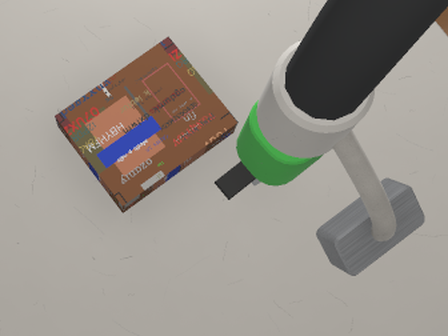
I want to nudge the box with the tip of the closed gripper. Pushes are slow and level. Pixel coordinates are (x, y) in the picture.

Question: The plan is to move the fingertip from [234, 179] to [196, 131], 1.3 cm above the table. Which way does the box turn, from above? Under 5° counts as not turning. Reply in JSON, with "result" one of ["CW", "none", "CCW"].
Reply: {"result": "CCW"}

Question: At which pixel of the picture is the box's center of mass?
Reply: [145, 124]
